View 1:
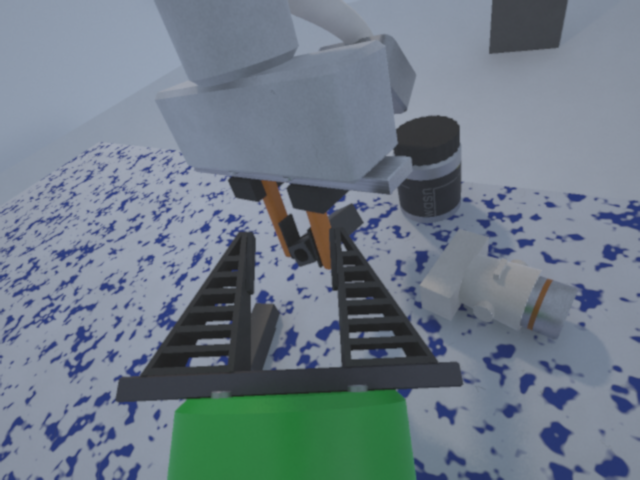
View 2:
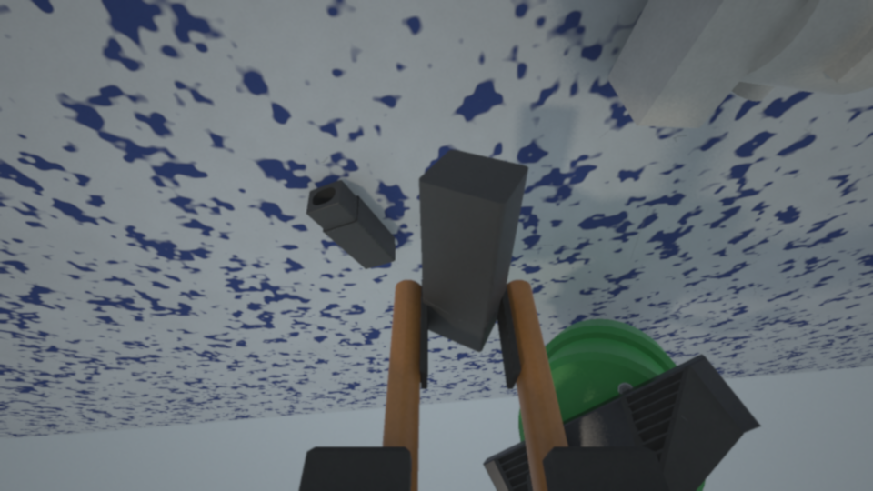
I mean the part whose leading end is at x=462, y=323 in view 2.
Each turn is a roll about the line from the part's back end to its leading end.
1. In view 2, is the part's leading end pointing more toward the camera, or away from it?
Away

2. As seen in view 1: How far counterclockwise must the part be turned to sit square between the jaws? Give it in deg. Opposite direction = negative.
-28
